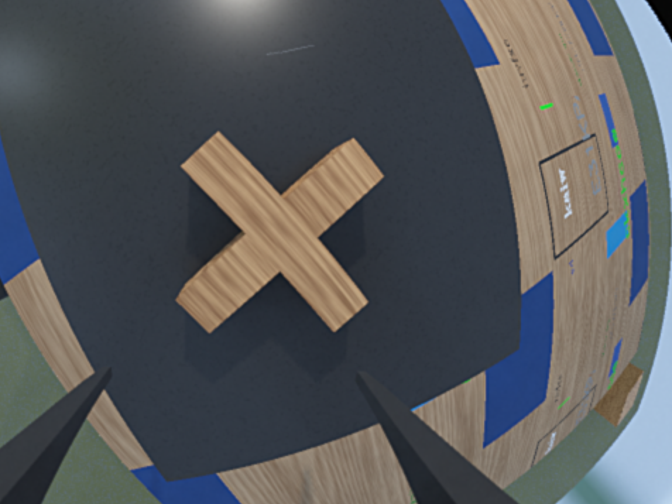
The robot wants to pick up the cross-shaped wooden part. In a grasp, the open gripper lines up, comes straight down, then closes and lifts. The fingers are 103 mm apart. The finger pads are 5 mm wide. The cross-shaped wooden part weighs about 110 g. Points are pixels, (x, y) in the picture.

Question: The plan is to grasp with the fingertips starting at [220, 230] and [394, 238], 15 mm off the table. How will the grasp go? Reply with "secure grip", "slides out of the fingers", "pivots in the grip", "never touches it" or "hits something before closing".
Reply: secure grip
